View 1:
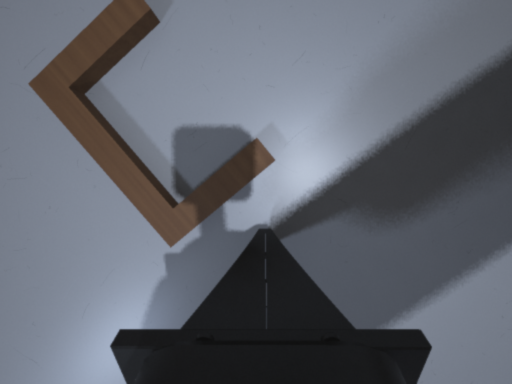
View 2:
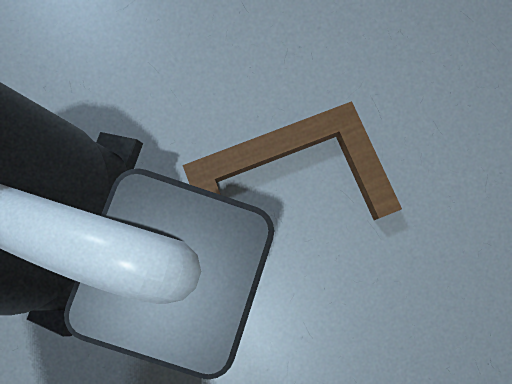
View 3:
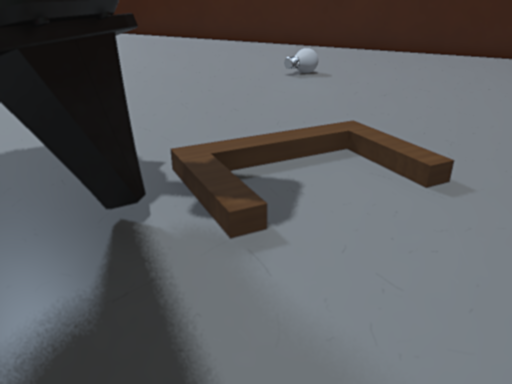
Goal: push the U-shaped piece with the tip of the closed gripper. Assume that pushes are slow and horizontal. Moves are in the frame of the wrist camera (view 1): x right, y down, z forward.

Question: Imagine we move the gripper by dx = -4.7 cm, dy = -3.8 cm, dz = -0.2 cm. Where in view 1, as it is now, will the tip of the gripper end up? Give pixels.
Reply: (178, 168)

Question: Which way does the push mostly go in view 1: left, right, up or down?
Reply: left

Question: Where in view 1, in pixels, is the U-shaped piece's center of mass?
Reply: (142, 136)

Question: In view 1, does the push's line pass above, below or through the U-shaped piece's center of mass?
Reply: Through it

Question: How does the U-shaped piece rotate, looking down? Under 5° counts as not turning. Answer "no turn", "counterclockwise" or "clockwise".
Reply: no turn
